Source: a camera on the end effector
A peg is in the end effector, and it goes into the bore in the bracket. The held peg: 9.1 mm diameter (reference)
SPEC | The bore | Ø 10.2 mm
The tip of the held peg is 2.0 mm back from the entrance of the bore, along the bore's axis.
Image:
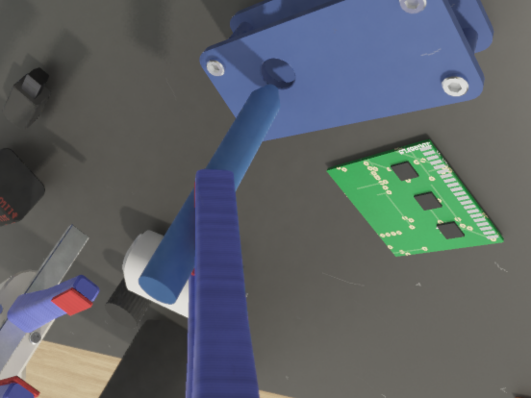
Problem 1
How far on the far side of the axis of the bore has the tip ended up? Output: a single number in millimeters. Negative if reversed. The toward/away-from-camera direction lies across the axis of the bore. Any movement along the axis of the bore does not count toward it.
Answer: 4
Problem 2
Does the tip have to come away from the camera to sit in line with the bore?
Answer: no
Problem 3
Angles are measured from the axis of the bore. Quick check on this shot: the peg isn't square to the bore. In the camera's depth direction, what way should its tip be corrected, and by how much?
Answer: Away from the camera, 2°
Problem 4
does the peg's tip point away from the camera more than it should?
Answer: no
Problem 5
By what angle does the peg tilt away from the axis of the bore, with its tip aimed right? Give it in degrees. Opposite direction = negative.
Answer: -2
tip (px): [271, 90]
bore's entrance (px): [277, 74]
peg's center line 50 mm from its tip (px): [193, 226]
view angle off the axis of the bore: 41°
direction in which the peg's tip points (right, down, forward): [0.45, -0.61, 0.65]
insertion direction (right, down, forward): [0.47, -0.57, 0.68]
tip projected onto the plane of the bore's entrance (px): [274, 85]
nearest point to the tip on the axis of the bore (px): [274, 78]
